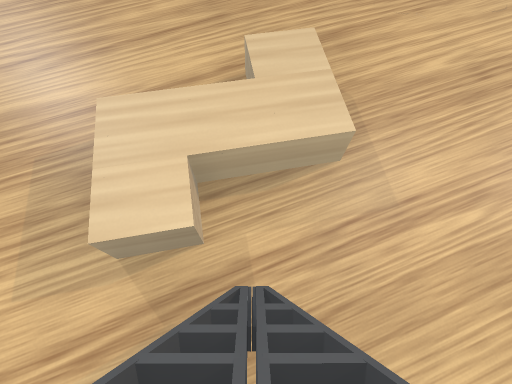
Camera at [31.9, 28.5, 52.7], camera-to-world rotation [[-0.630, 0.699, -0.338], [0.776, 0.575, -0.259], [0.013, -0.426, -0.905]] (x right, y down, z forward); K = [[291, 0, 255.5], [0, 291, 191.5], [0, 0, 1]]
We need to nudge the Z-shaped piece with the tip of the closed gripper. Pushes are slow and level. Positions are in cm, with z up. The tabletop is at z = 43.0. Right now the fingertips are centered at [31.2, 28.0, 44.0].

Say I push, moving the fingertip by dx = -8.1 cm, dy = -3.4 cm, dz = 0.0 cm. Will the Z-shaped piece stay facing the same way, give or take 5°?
No.
